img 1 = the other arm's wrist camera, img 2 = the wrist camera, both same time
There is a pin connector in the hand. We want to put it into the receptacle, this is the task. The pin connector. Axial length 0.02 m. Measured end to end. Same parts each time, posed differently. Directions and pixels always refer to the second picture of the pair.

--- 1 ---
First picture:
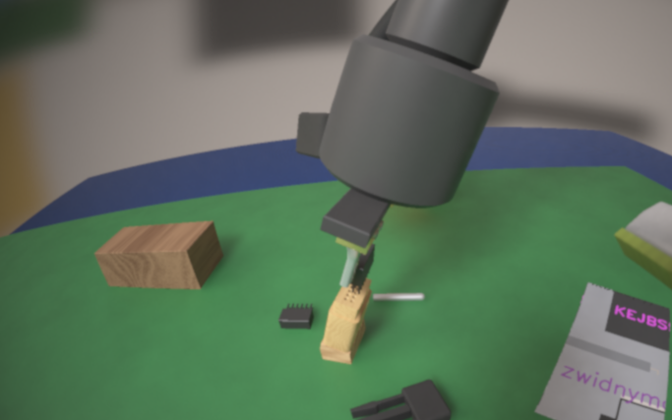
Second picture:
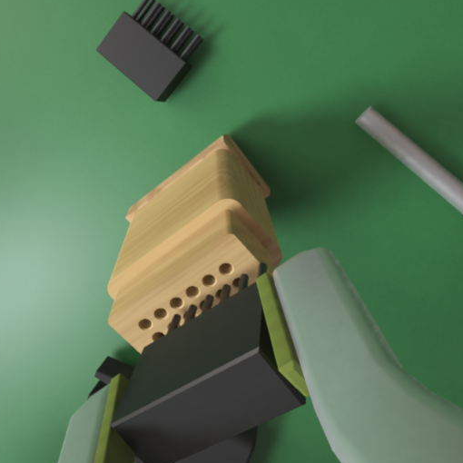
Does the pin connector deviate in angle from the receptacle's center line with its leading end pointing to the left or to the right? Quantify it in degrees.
right, 10 deg
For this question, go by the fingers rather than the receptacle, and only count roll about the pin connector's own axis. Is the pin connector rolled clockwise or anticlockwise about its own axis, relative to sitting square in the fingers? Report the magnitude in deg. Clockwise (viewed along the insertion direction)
clockwise, 1 deg
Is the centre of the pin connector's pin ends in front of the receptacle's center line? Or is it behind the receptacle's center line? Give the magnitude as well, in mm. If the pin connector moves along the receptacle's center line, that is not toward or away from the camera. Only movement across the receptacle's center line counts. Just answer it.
in front, 2.5 mm
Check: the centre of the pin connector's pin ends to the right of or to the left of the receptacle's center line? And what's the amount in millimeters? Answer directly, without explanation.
right, 5.4 mm
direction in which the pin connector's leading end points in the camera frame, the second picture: [0.20, -0.25, 0.95]

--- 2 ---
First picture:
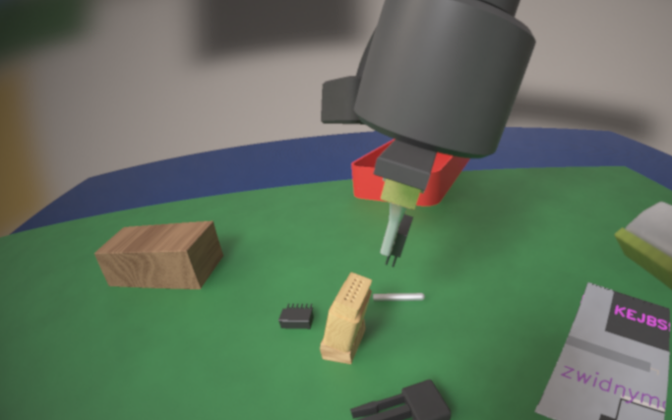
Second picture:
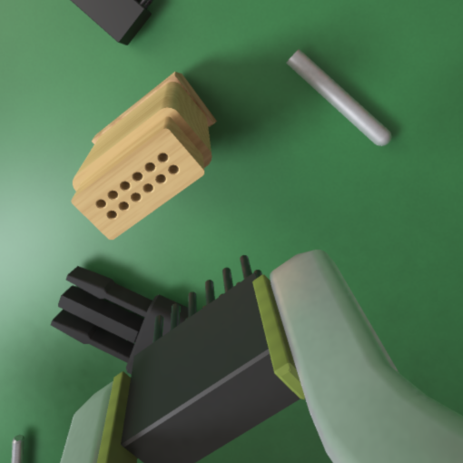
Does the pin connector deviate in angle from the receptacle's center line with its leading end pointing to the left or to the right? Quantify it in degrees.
0 deg
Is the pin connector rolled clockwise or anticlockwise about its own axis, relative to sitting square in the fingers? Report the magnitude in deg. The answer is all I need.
0 deg
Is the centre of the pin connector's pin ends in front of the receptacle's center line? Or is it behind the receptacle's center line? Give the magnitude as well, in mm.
behind, 5.1 mm
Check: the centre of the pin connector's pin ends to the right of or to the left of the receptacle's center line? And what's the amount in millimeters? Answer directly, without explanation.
right, 14.7 mm
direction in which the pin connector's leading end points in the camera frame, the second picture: [-0.02, -0.31, 0.95]

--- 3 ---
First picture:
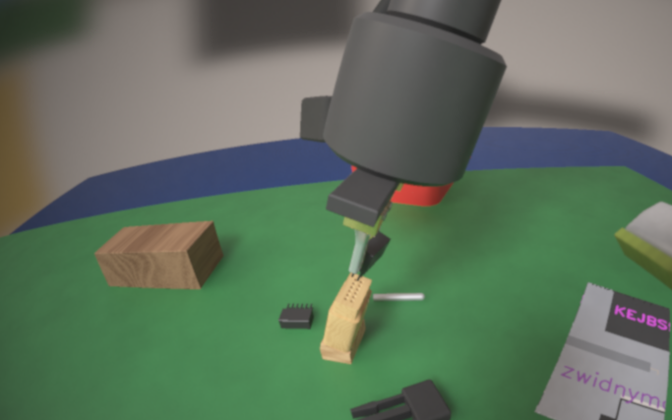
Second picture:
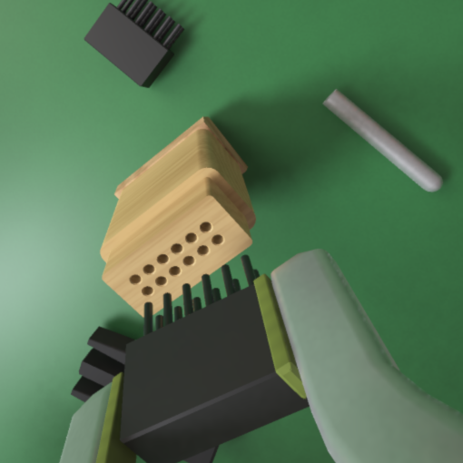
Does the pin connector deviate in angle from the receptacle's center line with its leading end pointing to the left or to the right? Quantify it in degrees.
left, 5 deg
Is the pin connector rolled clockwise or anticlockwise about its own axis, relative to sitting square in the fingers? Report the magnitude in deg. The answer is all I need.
clockwise, 11 deg
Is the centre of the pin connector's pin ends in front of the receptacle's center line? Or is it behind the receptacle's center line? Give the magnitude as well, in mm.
in front, 2.5 mm
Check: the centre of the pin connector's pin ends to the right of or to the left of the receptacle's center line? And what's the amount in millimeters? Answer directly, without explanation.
right, 4.3 mm
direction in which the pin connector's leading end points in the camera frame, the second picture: [-0.10, -0.42, 0.90]
